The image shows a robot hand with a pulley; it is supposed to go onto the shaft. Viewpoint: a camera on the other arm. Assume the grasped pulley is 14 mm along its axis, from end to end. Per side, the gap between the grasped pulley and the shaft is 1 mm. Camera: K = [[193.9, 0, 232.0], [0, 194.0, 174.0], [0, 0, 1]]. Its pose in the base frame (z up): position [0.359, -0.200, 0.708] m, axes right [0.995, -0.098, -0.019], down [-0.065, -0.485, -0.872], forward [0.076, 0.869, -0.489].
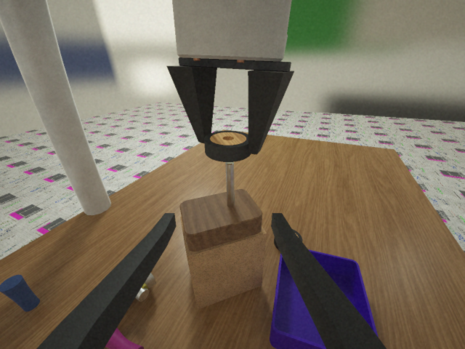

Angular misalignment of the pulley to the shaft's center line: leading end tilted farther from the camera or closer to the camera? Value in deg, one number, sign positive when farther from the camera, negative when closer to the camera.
2

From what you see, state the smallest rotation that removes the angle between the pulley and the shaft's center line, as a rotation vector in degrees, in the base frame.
[-2, -1, 0]

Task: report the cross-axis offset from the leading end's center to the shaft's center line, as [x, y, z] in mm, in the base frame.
[1.1, 1.1, 0.0]

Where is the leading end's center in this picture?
[228, 152]

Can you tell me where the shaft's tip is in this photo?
[229, 162]

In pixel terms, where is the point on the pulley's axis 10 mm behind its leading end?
[228, 142]

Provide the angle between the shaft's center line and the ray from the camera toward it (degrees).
64

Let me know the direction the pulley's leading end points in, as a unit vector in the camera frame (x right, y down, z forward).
[-0.01, 0.86, 0.51]

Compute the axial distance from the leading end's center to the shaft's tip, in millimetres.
11.8

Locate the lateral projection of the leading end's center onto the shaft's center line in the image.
[229, 151]

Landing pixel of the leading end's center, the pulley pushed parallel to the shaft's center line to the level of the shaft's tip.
[228, 162]
